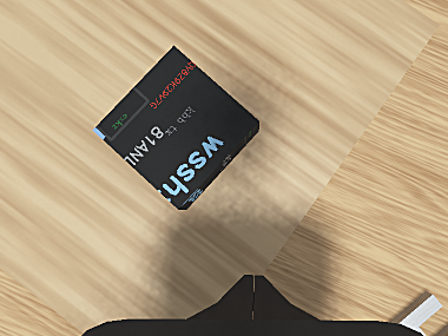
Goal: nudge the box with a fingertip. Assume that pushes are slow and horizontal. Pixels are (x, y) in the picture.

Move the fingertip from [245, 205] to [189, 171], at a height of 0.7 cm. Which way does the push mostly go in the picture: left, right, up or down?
left

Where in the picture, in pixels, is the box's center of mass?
[180, 130]

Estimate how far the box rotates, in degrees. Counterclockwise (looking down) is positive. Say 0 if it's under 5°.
-19
